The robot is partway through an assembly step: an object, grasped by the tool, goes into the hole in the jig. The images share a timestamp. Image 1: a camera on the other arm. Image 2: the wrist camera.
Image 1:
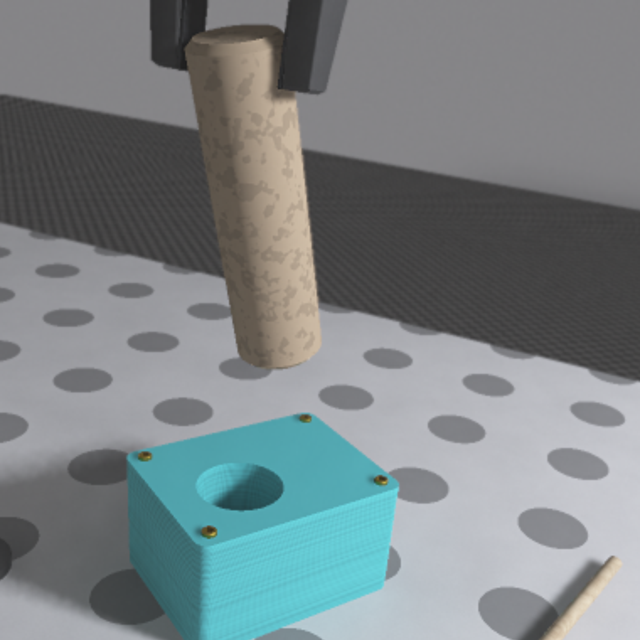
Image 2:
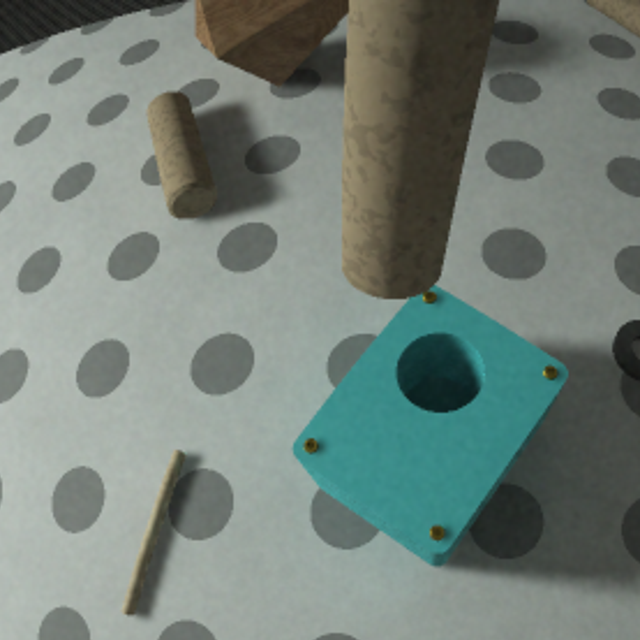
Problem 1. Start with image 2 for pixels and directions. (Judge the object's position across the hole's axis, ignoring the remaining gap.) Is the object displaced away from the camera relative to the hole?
Yes

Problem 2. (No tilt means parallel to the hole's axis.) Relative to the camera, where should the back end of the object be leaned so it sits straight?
Toward the camera

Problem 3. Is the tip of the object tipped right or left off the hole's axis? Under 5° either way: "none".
left

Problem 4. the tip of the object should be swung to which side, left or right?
right

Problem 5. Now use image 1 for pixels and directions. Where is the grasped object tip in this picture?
(280, 350)

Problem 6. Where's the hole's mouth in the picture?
(240, 485)

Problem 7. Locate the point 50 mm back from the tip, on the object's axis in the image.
(256, 180)

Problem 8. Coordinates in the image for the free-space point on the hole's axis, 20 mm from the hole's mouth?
(242, 431)

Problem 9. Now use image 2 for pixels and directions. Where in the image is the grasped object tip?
(391, 268)

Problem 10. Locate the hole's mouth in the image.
(440, 371)

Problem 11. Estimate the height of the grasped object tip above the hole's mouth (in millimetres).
52.2 mm

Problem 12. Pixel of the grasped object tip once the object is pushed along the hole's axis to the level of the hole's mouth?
(400, 359)

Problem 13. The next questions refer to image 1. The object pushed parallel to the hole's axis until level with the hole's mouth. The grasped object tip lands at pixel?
(270, 503)

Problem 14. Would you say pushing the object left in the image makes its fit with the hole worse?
No

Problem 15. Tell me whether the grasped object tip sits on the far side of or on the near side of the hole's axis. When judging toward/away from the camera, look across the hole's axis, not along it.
near side

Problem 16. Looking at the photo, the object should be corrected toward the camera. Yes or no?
No
